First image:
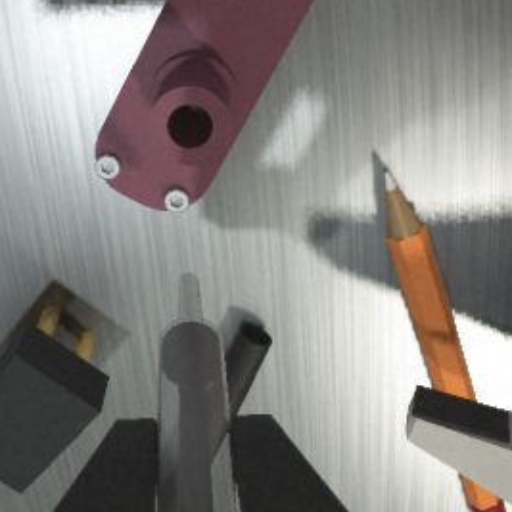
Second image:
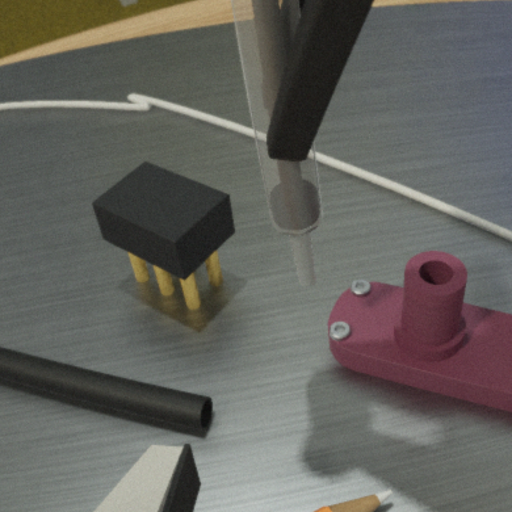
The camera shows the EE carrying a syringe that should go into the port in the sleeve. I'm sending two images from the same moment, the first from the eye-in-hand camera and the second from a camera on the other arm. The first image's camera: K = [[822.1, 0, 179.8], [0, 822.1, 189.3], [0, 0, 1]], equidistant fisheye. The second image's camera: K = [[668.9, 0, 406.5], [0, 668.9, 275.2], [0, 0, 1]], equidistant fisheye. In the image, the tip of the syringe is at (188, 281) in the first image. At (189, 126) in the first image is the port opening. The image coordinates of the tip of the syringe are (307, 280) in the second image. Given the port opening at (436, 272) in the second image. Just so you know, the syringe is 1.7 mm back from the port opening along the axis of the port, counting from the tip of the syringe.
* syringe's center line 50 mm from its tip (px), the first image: (194, 436)
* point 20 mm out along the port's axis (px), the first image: (185, 158)
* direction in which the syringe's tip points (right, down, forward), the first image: [-0.01, -0.41, 0.91]
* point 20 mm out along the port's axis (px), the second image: (442, 215)
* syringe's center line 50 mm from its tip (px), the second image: (282, 123)
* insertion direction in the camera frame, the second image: [-0.05, 0.70, 0.71]
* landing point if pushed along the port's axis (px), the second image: (308, 284)
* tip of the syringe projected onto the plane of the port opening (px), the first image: (189, 277)

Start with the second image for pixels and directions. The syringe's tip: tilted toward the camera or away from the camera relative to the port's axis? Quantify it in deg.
away, 4°

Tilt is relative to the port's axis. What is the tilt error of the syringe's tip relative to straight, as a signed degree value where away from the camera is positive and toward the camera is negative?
+4°

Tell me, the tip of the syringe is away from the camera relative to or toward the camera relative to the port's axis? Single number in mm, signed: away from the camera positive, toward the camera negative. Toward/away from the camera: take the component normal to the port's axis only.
-5.6

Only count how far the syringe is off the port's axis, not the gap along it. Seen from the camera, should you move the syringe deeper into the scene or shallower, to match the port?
Deeper

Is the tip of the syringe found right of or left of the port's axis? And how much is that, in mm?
left, 33.7 mm

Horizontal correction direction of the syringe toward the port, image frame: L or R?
R

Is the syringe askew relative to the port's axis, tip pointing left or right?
right

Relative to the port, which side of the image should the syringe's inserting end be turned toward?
Left

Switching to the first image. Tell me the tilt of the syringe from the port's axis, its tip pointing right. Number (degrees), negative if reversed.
-4

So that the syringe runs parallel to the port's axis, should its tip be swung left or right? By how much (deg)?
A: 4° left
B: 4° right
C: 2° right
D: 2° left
B
